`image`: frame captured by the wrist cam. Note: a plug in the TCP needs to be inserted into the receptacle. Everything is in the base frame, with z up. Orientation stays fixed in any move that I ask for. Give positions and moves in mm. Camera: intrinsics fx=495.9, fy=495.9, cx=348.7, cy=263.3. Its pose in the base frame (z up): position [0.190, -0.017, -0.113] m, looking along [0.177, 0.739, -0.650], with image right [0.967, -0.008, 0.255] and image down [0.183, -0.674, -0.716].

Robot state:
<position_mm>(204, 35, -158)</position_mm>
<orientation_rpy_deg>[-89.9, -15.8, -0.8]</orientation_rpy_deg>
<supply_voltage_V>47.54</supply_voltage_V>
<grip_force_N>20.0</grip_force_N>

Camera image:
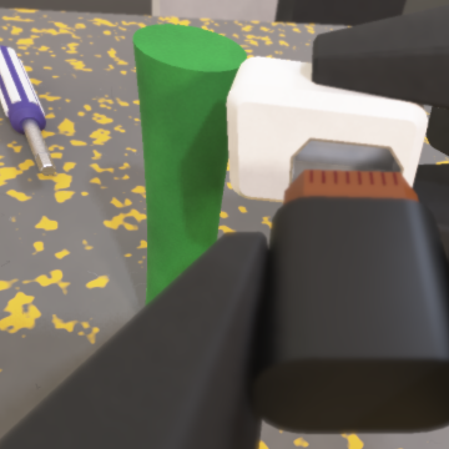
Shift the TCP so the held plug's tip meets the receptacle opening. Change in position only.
(1, 21, -7)
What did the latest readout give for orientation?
[-89.9, -15.8, -0.8]
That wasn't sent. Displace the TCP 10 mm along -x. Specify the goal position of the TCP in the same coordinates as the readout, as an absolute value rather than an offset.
(194, 35, -158)
